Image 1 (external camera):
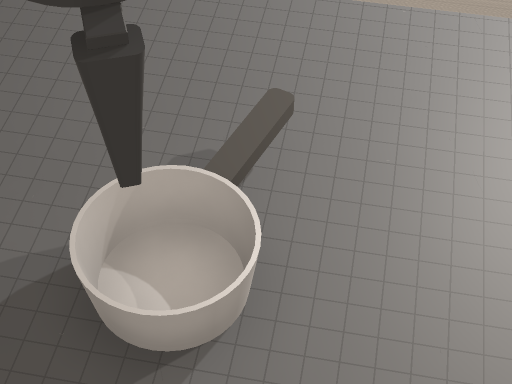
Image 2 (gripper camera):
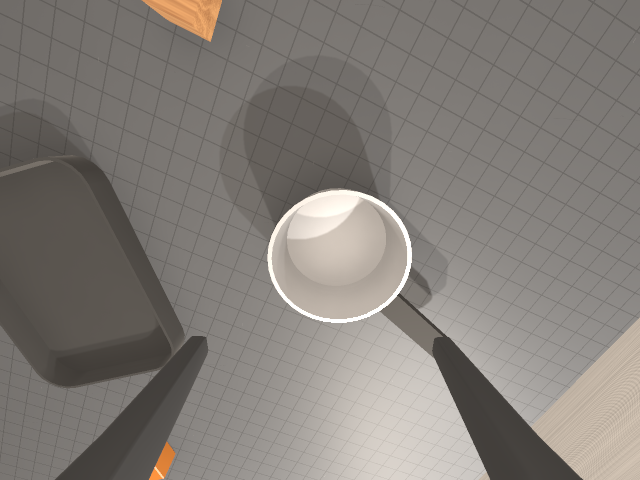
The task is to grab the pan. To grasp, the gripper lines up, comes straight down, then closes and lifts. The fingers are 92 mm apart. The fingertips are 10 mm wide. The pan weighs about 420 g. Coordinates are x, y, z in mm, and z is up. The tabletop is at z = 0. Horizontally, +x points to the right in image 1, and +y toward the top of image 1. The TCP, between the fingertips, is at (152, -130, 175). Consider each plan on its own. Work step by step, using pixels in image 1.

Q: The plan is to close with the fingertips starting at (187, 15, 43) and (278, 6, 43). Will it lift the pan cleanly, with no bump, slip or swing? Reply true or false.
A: Open fingertips: (208, 110) and (332, 119)
Their height above the table: 43 mm
Way in: clear.
The fingers overlap it by 6 mm from their tips.
Width at the pads: 27 mm
Once gripped, the pads press on it about 20° from head-on.
Weight: about 420 g
Center of mass: (175, 256), 131 mm horizontally from the middle of where it's gripped
That's more twist than the pads can resist.
Answer: false

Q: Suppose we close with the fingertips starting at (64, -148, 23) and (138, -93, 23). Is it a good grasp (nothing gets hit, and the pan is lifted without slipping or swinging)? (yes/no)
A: Open fingertips: (3, 311) and (130, 242)
Their height above the table: 23 mm
Way in: clear.
The fingers overlap it by 30 mm from their tips.
Width at the pads: 13 mm
Once gripped, the pads press on it about 35° from head-on.
Weight: about 420 g
Center of mass: (175, 256), 60 mm horizontally from the middle of where it's gripped
That's more twist than the pads can resist.
Answer: no
